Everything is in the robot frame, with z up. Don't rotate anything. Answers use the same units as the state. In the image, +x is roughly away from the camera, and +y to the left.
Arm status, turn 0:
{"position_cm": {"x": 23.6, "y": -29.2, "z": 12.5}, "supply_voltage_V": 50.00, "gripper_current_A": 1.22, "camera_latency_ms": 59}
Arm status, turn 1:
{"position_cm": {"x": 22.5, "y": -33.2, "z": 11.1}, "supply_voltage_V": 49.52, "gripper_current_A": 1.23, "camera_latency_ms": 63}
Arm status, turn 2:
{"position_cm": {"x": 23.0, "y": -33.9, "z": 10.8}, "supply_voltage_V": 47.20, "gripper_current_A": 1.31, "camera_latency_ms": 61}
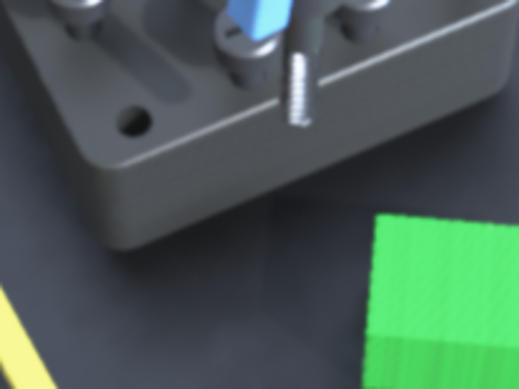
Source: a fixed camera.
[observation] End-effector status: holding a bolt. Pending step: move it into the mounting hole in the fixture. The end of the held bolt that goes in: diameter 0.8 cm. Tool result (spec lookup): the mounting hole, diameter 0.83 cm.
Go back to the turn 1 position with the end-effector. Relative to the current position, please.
{"x": -0.5, "y": 0.7, "z": 0.3}

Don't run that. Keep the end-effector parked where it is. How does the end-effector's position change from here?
{"x": 0.0, "y": 0.0, "z": 0.0}

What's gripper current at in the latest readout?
1.31 A

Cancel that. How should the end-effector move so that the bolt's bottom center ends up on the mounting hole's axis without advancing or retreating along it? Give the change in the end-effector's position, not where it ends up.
{"x": 1.4, "y": 3.7, "z": 0.0}
